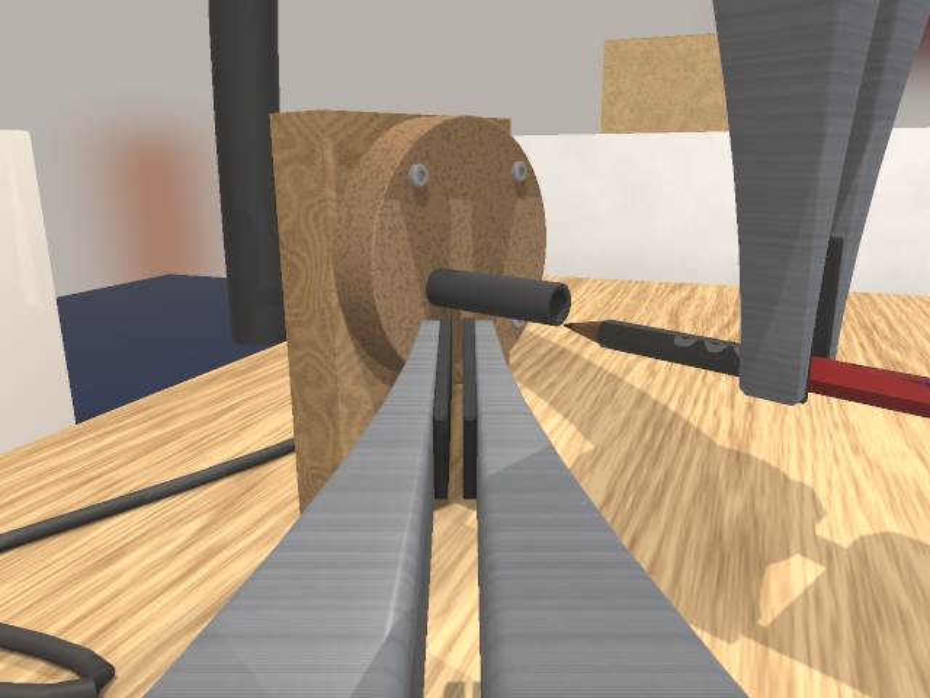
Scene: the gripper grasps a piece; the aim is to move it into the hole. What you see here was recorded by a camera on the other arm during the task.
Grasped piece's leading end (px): x=564, y=324
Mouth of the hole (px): x=560, y=304
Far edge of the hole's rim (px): x=568, y=306
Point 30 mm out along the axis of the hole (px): x=662, y=319
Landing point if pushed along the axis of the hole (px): x=555, y=323
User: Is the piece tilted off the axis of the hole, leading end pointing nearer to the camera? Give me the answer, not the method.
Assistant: No
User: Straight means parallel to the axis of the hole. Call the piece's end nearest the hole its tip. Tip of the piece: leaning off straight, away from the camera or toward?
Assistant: Away
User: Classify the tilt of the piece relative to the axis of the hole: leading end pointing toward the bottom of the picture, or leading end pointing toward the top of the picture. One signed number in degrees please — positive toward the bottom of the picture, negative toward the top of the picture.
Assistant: -1
